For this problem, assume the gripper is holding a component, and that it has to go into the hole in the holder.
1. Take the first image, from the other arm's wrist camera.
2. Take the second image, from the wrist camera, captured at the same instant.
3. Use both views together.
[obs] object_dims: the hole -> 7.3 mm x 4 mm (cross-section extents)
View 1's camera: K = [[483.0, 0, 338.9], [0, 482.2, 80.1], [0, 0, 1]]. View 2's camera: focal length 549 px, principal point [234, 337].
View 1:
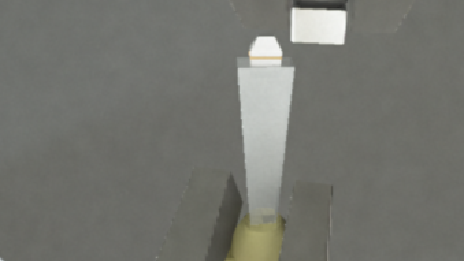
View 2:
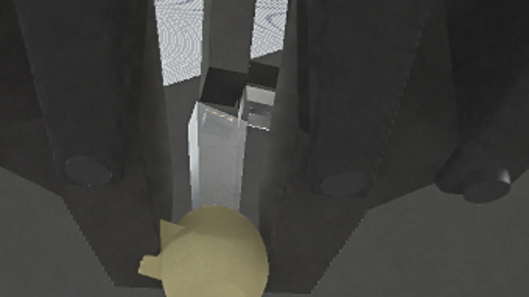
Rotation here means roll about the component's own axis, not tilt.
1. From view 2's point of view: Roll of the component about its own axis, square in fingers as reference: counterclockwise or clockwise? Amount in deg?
clockwise, 18.9 deg
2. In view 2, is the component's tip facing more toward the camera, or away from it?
away
